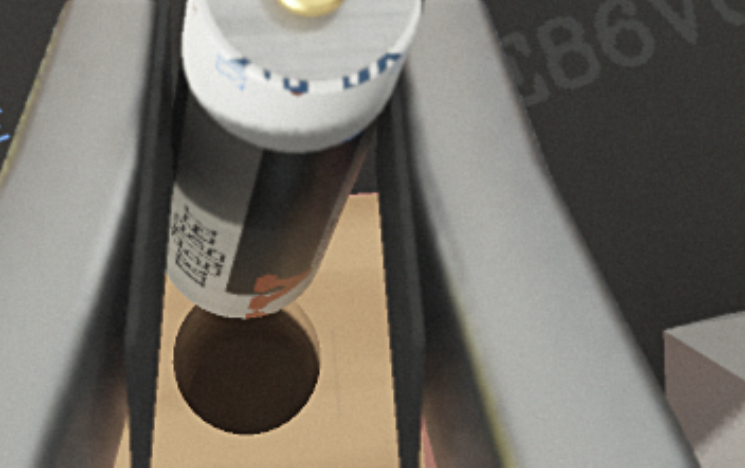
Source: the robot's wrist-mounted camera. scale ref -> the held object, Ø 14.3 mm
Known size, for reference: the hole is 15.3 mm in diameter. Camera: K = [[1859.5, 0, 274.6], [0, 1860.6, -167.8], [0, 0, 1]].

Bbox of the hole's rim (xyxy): [173, 283, 320, 434]
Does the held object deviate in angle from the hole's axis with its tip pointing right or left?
Left
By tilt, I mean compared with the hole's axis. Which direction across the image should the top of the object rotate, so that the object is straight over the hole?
Left
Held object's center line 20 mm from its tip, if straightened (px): [236, 176]
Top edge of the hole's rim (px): [247, 283]
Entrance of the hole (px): [246, 357]
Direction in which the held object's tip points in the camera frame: [-0.10, 0.50, 0.86]
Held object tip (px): [240, 234]
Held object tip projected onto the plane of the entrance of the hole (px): [247, 319]
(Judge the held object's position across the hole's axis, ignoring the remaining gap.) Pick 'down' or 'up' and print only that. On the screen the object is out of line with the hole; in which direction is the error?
up
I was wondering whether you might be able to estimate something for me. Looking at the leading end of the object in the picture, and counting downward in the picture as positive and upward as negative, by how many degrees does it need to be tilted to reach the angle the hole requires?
-5°
